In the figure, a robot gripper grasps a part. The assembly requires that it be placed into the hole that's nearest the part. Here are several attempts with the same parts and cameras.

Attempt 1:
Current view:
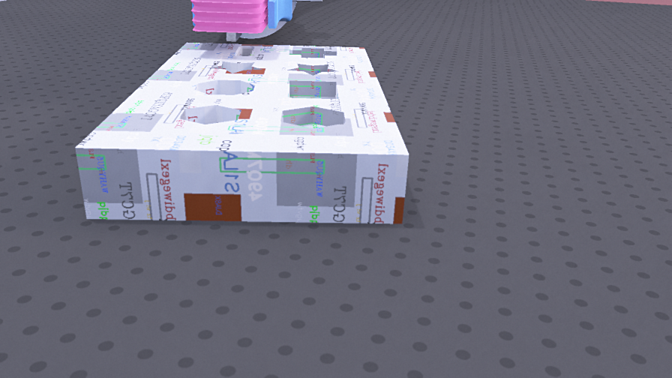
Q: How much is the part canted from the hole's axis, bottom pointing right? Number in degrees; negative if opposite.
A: 0.0

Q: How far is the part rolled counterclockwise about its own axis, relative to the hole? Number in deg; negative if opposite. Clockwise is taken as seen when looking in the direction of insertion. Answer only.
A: -1.9

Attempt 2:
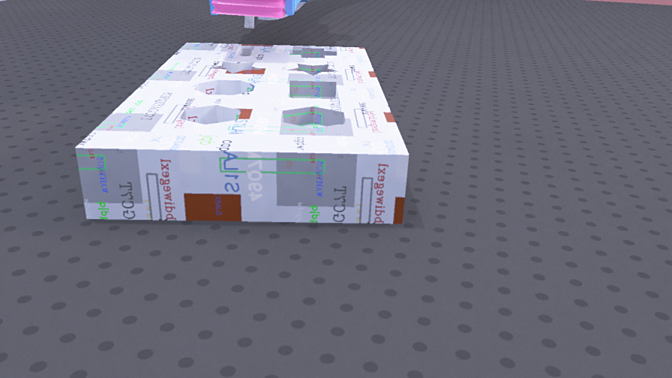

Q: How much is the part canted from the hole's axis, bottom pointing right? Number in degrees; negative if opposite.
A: -2.4

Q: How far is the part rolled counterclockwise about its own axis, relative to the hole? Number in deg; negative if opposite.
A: 0.5

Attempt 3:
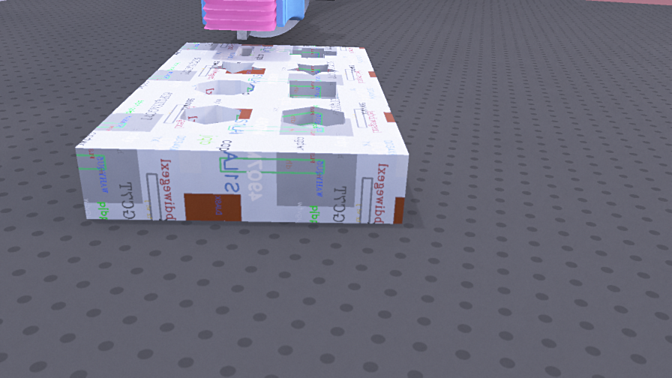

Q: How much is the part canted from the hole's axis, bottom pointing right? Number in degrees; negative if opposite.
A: 0.0

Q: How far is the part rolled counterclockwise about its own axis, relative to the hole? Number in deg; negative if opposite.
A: 0.0

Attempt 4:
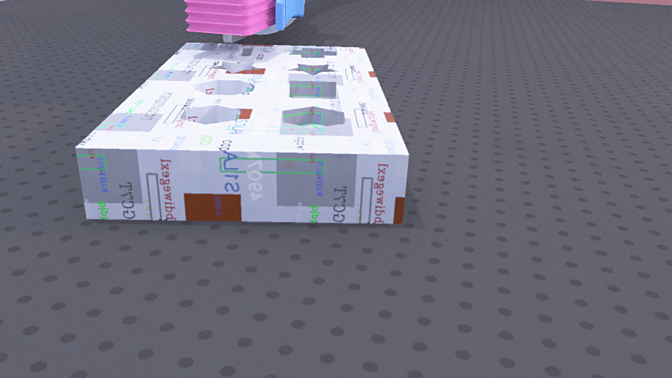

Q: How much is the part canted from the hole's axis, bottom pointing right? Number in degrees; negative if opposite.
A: 0.2

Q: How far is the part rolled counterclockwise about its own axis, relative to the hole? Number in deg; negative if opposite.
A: -16.1
